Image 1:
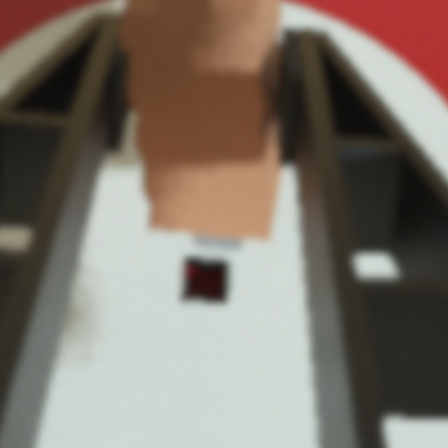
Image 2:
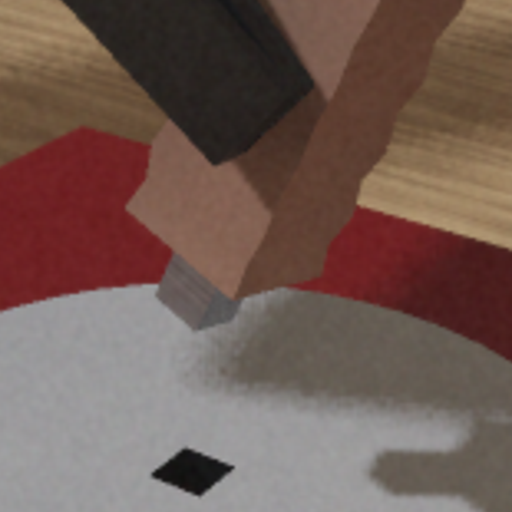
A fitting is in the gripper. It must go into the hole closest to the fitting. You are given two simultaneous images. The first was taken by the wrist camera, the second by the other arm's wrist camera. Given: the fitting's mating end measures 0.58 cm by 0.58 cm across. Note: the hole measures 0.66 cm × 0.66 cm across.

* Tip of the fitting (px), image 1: x=222, y=231
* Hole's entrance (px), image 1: x=205, y=280
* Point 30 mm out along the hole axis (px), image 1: x=233, y=201
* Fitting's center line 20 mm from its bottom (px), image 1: x=212, y=114
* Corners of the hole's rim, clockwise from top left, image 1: x=183, y=254, x=231, y=259, x=228, y=305, x=179, y=301
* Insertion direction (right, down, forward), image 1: [-0.12, 0.47, 0.88]
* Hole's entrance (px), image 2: x=192, y=471
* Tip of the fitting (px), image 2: x=193, y=309
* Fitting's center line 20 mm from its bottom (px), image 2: x=277, y=131
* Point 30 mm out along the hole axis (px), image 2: x=191, y=208
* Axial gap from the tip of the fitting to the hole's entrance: 19.4 mm
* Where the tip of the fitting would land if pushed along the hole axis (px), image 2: x=193, y=472
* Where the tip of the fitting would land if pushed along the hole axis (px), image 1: x=205, y=279

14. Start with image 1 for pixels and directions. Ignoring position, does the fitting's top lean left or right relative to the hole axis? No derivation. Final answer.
Left

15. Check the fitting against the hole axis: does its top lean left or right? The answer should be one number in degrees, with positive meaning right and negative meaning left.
-15

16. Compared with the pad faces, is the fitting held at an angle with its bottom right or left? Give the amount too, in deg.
7° right

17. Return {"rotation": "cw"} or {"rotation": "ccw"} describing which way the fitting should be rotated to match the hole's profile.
{"rotation": "ccw"}

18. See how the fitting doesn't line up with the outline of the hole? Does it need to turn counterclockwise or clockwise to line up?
counterclockwise

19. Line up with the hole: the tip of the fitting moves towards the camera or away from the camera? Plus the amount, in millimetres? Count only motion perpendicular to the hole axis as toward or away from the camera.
0.2 mm towards

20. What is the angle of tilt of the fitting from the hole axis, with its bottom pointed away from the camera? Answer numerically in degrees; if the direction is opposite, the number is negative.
-17

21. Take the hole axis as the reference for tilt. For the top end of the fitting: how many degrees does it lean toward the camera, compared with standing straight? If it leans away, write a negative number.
-17°
